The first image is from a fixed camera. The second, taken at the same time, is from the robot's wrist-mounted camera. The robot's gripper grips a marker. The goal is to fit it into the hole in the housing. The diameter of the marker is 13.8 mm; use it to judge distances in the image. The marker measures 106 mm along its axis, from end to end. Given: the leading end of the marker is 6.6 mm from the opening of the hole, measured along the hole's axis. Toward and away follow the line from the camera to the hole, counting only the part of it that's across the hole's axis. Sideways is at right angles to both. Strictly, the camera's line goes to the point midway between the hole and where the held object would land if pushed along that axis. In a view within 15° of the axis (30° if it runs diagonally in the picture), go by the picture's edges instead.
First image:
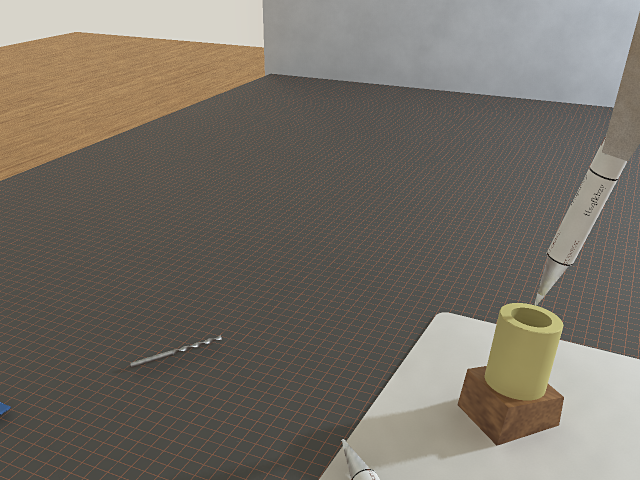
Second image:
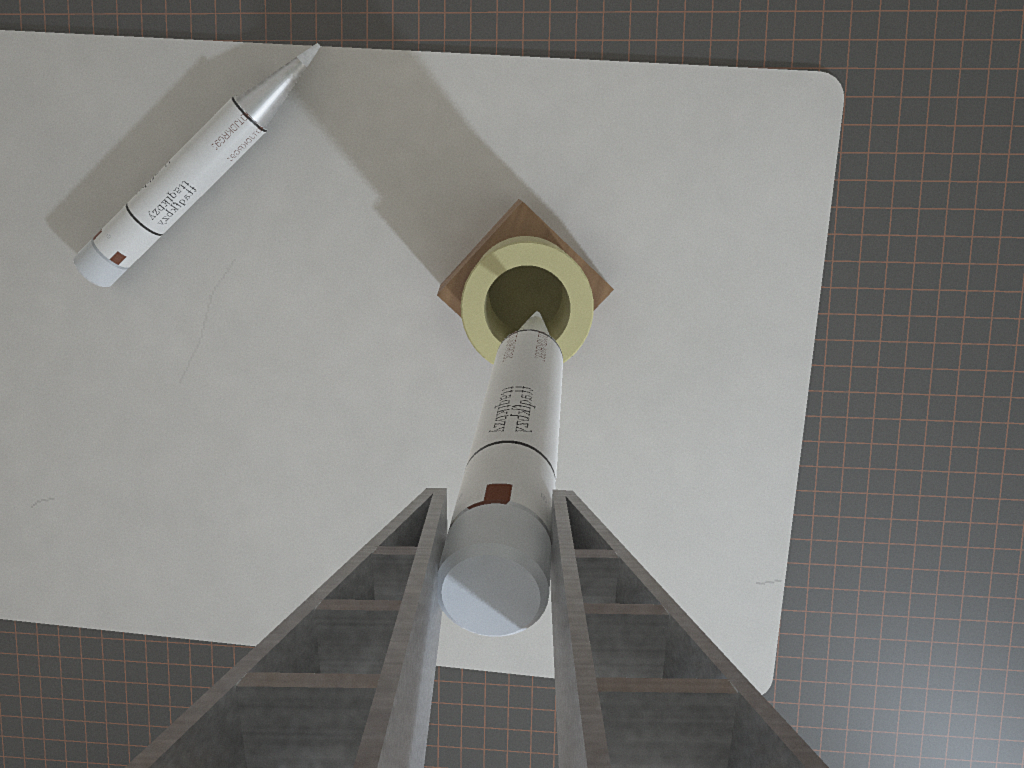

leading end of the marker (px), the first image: (535, 304)
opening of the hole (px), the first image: (531, 317)
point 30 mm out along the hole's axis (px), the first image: (544, 265)
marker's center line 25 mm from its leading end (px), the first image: (555, 266)
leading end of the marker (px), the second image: (537, 314)
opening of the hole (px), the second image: (527, 308)
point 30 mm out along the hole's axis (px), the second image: (529, 326)
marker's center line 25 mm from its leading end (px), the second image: (531, 351)
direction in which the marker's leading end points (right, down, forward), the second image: [0.07, -0.40, 0.91]
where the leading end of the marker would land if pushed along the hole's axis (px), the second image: (536, 310)
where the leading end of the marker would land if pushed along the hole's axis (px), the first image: (532, 315)

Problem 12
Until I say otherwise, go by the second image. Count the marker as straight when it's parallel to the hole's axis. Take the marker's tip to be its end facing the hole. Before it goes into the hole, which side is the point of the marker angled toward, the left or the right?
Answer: It's angled toward the right.

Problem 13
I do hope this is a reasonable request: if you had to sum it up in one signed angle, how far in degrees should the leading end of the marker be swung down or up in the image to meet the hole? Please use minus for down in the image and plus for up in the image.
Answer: -11°

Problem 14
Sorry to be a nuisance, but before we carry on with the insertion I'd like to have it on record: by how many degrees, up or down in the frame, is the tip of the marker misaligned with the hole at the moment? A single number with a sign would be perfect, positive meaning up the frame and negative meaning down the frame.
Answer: +11°

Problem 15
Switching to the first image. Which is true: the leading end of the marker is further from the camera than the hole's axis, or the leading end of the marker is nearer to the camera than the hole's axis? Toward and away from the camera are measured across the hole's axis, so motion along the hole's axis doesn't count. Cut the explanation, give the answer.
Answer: further

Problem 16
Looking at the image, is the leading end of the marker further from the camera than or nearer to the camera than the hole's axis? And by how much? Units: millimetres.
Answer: 2.3 mm further
